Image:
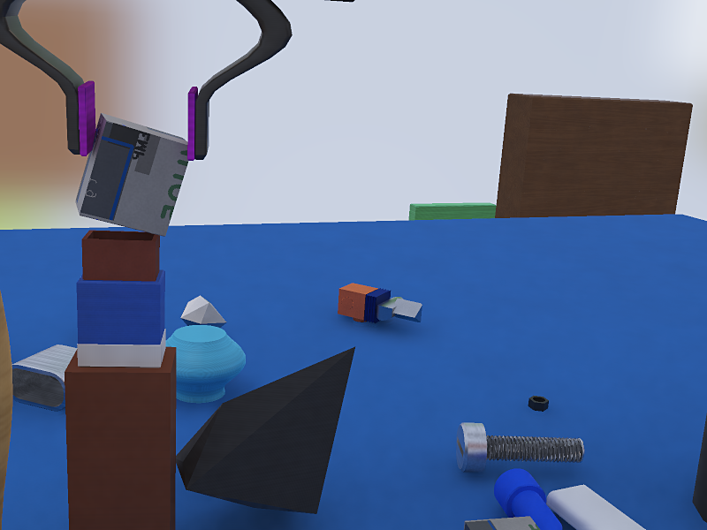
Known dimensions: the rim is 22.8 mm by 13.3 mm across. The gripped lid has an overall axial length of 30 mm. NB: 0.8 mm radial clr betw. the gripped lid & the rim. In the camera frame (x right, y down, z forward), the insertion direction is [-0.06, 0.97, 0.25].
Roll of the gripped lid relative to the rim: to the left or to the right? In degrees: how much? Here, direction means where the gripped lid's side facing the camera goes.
right, 15 deg

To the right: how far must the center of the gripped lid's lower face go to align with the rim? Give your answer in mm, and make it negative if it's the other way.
1

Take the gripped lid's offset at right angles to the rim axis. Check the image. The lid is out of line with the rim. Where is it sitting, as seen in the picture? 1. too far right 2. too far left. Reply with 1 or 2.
2

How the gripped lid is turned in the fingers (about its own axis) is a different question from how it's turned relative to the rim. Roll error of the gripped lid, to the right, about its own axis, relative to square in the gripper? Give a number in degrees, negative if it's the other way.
15

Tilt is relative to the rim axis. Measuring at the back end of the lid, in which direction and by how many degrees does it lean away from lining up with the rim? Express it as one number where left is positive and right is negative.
-16°

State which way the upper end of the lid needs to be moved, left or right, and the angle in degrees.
Left, 16 degrees

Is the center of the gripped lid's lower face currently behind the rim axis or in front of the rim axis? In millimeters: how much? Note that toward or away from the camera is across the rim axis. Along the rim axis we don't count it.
in front, 3 mm

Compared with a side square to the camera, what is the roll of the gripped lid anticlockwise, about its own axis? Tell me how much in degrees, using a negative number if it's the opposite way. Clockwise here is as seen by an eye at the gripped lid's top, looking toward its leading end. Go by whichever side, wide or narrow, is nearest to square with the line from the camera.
10
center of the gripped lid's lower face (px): (119, 219)
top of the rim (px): (121, 235)
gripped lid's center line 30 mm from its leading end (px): (146, 130)
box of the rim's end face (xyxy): [81, 230, 159, 241]
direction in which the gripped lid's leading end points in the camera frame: [-0.33, 0.93, 0.18]
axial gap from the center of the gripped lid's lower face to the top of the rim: 6 mm
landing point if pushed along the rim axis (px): (120, 237)
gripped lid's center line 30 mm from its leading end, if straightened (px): (118, 125)
